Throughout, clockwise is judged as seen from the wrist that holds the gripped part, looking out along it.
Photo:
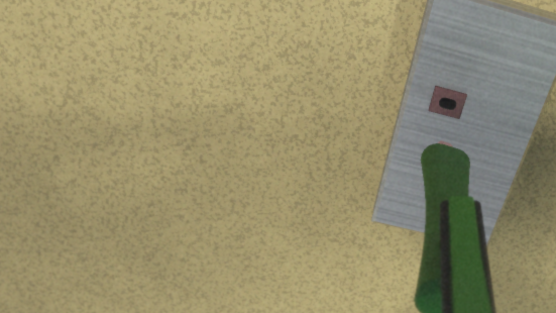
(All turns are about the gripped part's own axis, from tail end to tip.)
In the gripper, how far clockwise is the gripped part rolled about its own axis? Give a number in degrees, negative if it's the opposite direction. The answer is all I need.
18
